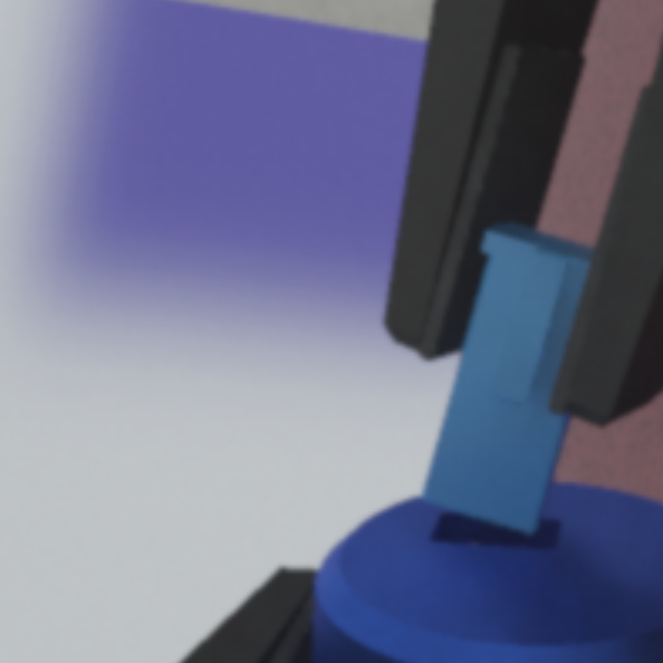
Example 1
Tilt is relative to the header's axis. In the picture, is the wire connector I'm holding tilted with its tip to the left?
Yes
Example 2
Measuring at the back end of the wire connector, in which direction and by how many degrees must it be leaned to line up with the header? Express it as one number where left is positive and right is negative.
+13°
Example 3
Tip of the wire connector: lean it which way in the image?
Right
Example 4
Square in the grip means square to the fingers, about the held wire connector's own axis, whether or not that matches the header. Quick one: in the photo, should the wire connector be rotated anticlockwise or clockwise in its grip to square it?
It should be rotated clockwise in its grip.
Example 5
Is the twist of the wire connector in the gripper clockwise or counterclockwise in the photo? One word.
counterclockwise
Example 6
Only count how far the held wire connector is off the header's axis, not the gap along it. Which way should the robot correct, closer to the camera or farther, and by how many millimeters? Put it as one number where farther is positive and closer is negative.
-2.4 mm
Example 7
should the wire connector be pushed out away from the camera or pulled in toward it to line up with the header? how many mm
pulled in toward the camera, 2.4 mm
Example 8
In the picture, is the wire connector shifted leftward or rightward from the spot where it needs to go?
It's shifted leftward.
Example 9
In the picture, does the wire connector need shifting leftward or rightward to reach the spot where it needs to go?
It needs shifting rightward.
